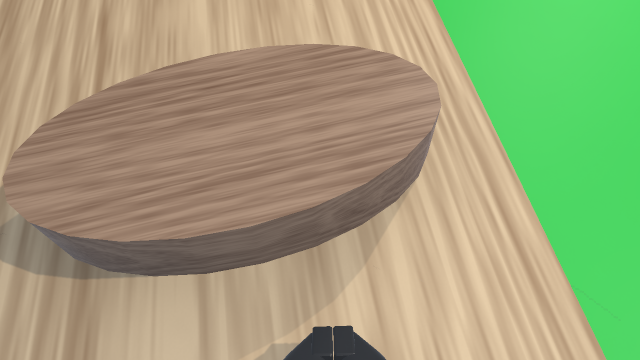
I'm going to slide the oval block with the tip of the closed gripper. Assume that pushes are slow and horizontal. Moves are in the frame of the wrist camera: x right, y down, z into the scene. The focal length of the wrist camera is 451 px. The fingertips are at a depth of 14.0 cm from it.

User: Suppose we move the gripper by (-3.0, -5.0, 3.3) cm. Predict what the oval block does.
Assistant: It slides along with almost no turn.

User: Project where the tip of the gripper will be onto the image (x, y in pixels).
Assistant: (251, 182)

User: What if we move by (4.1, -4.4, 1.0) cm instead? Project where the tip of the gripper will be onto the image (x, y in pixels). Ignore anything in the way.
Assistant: (456, 200)
